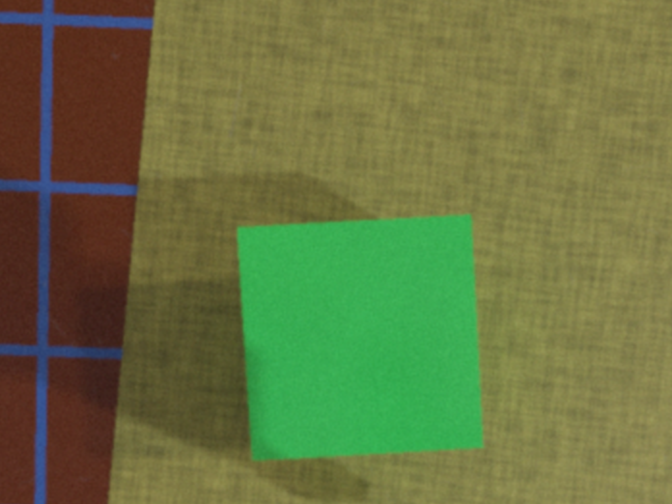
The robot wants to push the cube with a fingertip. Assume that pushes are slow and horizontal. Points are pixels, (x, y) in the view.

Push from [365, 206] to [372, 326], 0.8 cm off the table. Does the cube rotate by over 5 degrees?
No.
